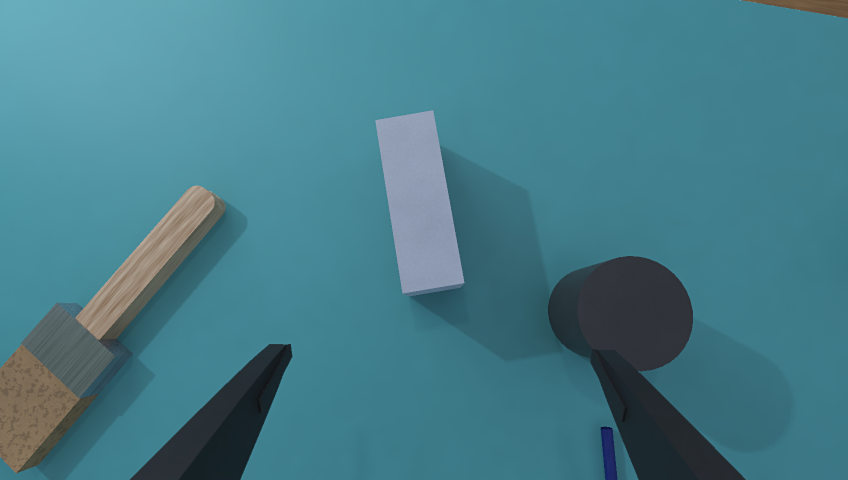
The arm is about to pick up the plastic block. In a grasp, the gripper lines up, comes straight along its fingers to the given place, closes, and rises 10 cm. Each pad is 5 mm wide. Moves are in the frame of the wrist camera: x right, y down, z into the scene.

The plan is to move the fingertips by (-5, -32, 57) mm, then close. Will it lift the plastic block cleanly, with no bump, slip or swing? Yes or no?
No
